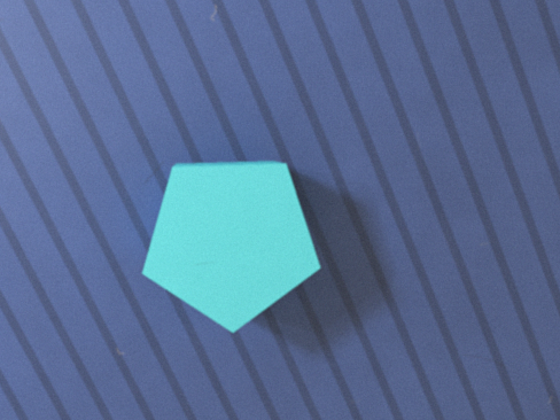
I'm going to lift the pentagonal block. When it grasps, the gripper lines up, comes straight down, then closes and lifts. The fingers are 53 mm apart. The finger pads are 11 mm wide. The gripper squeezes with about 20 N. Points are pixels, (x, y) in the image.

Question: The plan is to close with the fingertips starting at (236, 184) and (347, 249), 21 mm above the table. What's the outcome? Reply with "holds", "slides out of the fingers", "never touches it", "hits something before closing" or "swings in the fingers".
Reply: hits something before closing
